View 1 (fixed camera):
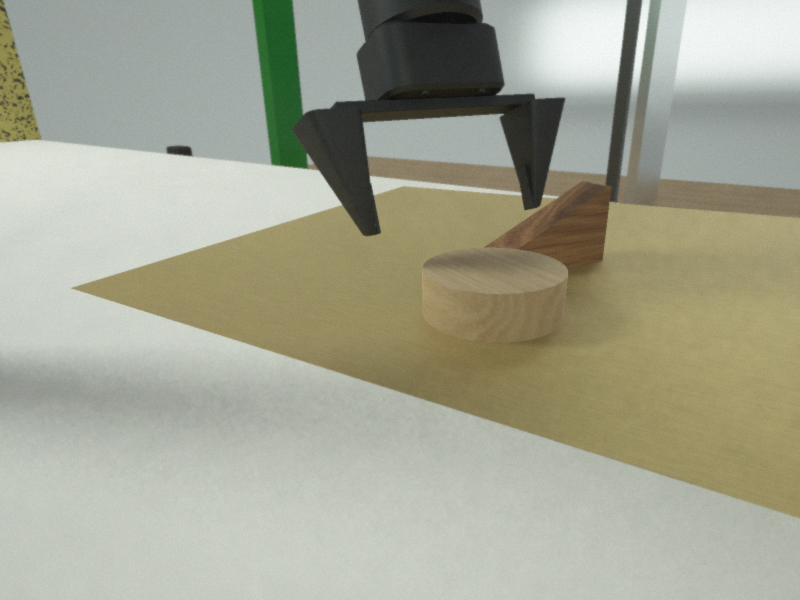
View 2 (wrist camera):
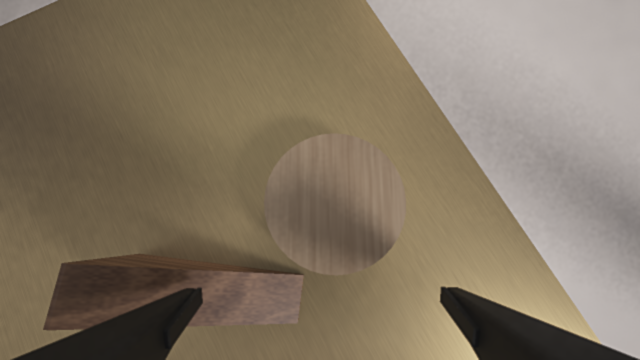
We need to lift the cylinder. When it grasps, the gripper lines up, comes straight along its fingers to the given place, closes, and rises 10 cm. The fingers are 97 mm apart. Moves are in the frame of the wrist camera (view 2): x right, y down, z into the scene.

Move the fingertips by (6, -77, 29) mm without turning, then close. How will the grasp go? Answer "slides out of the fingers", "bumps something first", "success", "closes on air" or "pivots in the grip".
closes on air

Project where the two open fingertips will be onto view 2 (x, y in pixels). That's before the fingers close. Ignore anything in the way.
(238, 122) and (427, 121)

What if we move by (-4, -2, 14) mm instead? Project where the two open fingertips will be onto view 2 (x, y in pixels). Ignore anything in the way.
(206, 277) and (417, 276)
